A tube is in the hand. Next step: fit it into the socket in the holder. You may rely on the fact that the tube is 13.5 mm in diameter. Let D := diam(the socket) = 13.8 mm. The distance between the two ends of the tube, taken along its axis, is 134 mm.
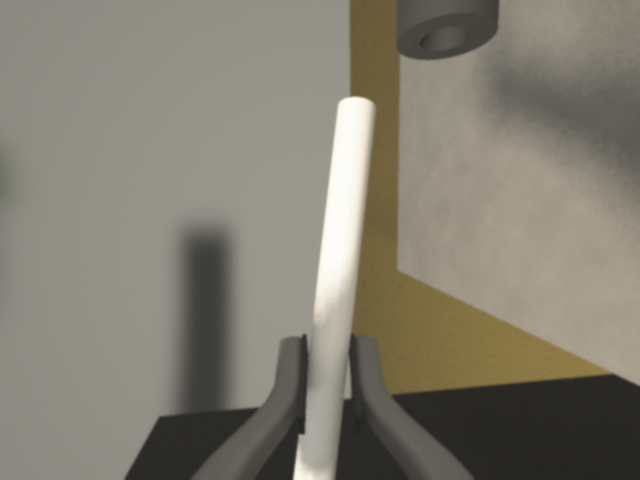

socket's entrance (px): (444, 39)
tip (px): (357, 107)
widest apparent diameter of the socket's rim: 52 px
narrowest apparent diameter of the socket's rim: 21 px
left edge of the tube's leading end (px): (338, 107)
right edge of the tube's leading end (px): (375, 107)
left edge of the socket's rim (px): (419, 42)
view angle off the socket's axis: 66.9 degrees
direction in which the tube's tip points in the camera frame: [0.12, -0.99, 0.07]

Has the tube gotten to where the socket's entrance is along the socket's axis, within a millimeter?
no
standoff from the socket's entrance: 11.8 mm
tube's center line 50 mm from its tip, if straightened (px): (357, 243)
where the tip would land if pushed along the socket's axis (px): (356, 73)

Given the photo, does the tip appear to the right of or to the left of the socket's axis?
left

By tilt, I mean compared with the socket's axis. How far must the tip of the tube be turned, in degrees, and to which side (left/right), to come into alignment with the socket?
5.3 degrees, left

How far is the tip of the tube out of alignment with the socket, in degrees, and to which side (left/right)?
5.3 degrees, right

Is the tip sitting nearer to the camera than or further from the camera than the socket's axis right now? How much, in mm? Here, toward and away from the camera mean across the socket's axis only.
further, 17.4 mm

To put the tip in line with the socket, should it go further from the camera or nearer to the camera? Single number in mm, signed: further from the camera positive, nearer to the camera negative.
-17.4

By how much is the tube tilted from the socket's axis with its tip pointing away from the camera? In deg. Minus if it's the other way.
12.9

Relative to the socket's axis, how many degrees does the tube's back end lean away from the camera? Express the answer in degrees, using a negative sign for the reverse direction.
-12.9
